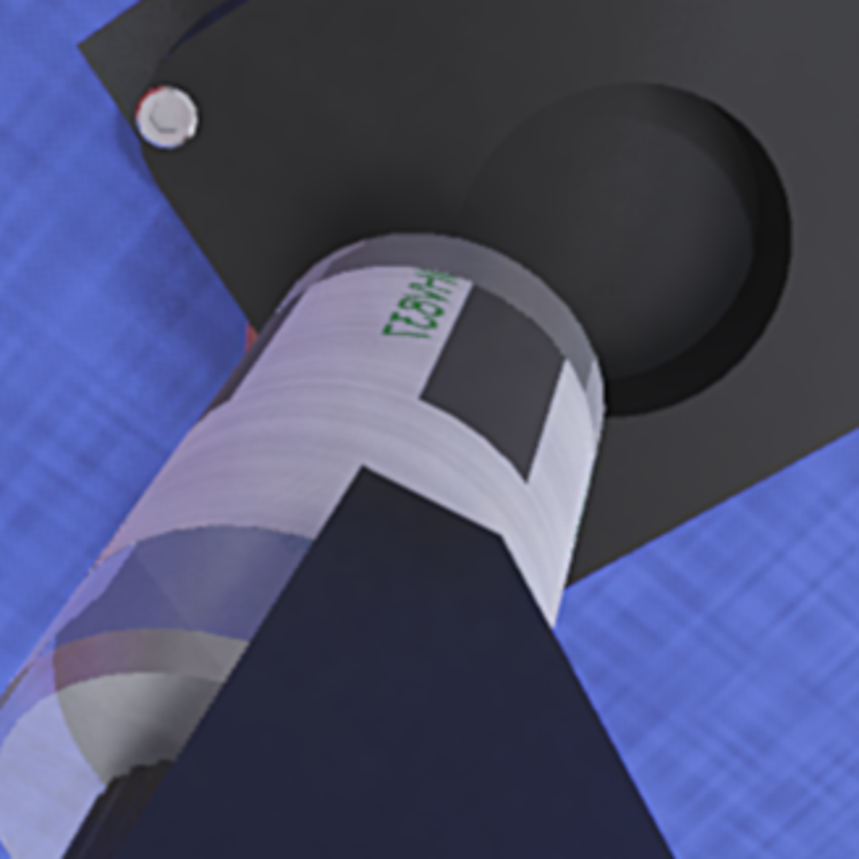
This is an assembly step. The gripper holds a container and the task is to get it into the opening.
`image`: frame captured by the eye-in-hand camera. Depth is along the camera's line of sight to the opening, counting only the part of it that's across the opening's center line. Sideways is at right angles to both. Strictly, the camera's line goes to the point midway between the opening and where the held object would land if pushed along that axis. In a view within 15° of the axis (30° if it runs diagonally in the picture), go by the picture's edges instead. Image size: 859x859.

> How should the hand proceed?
Tilt the container's back end 19 degrees right, pivoting on its leading end. Shift the container 25.4 mm right. Then slide it straight in.
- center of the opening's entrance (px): (623,257)
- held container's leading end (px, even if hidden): (434,385)
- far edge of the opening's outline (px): (685,401)
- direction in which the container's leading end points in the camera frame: [0.23, -0.52, 0.82]
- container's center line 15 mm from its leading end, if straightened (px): (446,436)
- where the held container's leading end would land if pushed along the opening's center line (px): (426,348)
